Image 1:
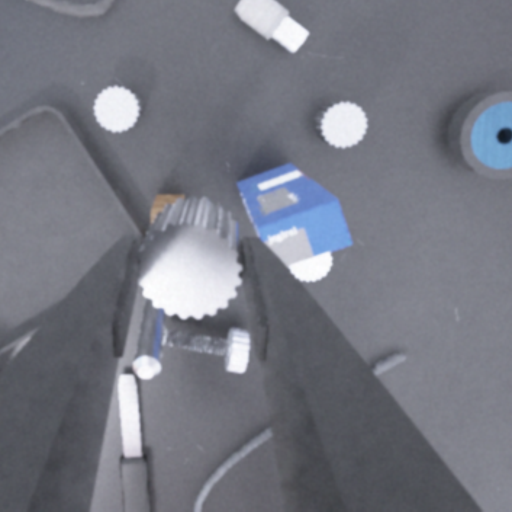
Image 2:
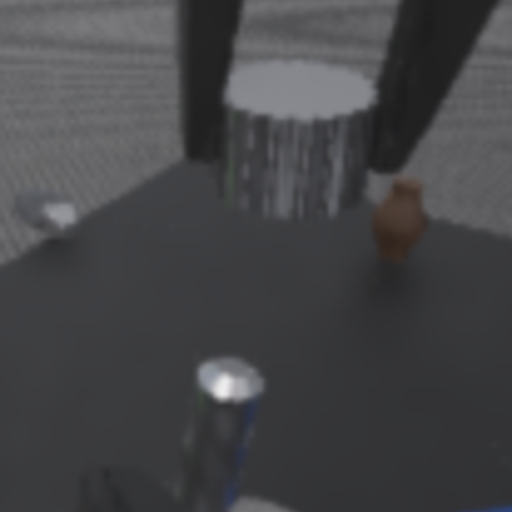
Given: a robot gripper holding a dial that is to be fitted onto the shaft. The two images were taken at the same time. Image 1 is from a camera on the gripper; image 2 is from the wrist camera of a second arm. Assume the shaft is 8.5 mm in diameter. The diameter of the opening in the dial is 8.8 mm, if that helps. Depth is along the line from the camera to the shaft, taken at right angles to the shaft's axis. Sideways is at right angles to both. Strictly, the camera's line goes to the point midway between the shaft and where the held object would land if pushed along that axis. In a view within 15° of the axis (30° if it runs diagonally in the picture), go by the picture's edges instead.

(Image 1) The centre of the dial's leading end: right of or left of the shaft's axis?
Right

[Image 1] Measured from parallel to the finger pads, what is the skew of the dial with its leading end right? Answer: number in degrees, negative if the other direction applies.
5.5

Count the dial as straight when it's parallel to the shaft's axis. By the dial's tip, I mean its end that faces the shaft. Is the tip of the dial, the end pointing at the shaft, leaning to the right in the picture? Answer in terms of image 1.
Yes

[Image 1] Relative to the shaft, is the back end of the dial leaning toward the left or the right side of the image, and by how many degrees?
Toward the left side, 5.7 degrees

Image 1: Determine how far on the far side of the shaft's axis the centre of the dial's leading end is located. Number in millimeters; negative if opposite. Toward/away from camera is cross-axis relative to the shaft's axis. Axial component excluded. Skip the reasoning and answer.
-48.0

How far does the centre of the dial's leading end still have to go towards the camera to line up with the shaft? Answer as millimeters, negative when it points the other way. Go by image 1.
-48.0

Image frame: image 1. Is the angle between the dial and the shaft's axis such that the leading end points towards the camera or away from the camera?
Away
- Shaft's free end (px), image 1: (145, 372)
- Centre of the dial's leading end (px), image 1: (195, 239)
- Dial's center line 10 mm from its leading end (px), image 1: (191, 256)
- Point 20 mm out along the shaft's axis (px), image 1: (137, 432)
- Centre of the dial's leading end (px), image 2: (286, 185)
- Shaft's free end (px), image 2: (232, 367)
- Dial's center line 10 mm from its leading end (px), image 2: (291, 130)
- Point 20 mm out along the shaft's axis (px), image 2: (259, 246)
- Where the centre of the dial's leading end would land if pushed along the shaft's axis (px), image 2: (283, 196)
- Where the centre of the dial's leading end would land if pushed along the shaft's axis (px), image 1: (195, 235)
